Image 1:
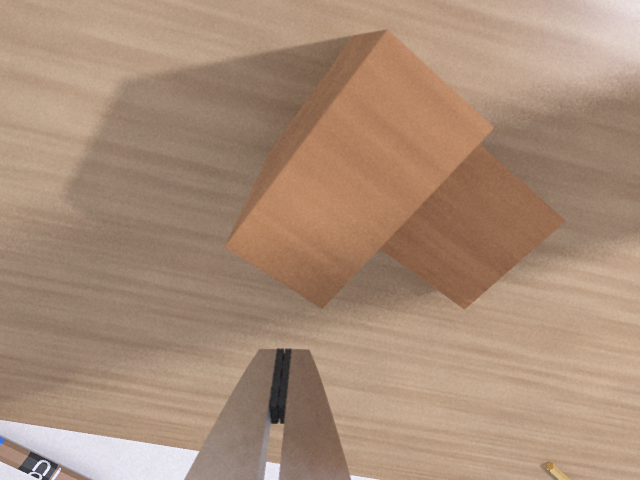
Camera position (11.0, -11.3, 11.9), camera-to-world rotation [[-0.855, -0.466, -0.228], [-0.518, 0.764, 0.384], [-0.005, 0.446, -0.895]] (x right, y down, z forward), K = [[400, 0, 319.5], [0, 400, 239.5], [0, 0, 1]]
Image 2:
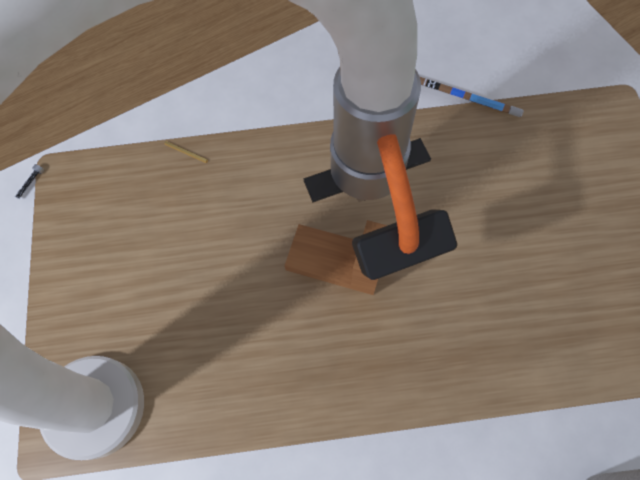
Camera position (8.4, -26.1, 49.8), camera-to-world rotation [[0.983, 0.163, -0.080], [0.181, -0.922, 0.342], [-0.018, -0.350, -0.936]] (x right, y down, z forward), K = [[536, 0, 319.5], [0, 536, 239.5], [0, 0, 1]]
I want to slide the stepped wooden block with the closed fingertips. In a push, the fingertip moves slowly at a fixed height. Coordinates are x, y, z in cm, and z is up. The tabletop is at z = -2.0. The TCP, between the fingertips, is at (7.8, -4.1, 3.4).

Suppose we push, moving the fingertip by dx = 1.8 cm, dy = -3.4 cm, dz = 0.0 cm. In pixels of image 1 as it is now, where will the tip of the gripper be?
(287, 233)

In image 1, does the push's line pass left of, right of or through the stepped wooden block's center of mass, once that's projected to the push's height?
Left of it

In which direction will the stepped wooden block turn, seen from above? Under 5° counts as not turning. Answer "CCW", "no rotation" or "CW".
CW

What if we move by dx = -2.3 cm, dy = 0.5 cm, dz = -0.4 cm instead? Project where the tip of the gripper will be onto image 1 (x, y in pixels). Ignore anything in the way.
(345, 389)

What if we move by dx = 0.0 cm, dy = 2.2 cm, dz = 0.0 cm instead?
(249, 404)
